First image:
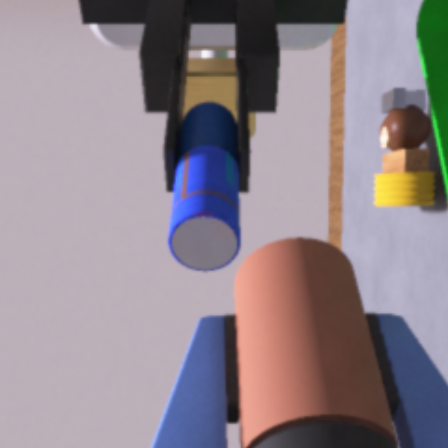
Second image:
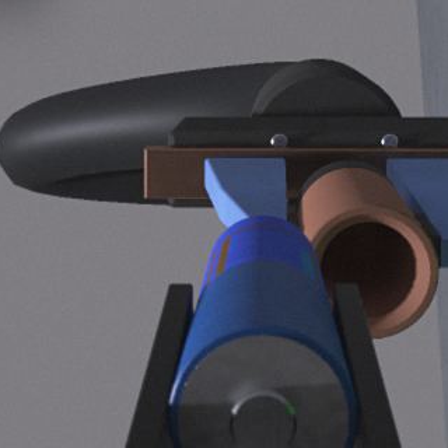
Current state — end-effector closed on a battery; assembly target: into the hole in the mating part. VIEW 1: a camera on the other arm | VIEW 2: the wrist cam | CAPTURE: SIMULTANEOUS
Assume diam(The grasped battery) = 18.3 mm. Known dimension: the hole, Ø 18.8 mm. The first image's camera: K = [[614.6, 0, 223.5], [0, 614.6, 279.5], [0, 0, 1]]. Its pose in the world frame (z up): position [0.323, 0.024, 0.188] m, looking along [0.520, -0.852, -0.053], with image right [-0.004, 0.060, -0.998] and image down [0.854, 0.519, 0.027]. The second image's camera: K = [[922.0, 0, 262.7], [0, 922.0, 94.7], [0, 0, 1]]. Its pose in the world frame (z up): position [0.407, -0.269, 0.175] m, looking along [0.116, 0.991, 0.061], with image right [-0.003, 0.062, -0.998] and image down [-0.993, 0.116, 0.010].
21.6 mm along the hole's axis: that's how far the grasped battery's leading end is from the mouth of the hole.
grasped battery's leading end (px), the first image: (204, 244)
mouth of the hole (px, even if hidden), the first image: (294, 283)
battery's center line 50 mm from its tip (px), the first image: (208, 149)
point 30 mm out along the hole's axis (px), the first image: (282, 202)
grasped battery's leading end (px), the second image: (263, 269)
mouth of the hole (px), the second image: (370, 272)
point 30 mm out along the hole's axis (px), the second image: (389, 325)
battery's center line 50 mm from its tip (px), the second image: (263, 368)
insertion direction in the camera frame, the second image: [0.02, -0.08, 1.00]
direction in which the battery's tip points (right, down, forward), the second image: [0.00, -0.03, 1.00]
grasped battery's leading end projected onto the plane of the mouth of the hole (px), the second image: (265, 238)
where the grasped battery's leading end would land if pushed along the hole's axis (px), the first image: (203, 304)

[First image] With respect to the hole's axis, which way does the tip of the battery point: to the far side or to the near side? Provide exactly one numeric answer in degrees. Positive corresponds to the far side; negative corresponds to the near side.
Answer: -3

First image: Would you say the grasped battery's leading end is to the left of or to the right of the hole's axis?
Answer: left

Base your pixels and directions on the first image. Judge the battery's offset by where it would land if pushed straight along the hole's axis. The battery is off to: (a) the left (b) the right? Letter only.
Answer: a

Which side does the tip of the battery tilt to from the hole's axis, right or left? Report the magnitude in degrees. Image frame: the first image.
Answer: left, 1 degree

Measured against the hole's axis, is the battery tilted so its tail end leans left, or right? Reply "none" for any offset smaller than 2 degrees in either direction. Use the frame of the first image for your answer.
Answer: none

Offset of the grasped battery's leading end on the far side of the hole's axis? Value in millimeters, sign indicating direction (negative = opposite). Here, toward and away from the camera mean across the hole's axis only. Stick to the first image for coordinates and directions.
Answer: 5.1
